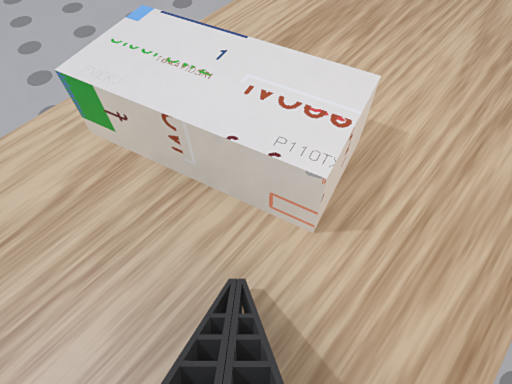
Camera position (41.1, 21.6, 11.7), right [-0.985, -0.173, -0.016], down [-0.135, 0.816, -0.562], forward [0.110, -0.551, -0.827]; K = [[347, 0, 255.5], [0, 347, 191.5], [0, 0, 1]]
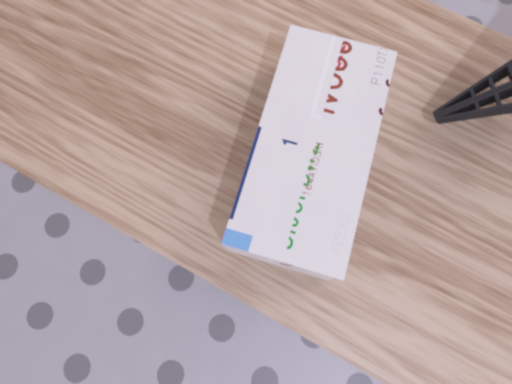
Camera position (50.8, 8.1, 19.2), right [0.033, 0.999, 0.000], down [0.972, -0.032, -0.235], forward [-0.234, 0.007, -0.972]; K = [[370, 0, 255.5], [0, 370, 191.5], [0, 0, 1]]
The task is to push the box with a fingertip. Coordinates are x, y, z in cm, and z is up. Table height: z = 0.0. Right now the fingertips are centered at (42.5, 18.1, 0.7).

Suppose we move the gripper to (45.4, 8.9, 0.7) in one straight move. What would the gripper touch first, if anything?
The box
